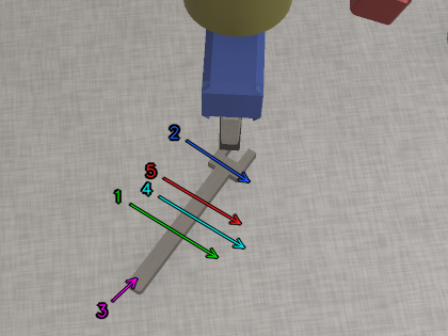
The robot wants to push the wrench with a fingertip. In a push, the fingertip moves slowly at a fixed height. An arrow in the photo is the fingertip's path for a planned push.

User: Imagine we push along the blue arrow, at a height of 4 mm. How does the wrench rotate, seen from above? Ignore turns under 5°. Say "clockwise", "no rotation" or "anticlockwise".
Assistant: clockwise

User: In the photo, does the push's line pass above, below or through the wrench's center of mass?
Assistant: Above it

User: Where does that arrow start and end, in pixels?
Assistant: From (187, 140) to (248, 181)
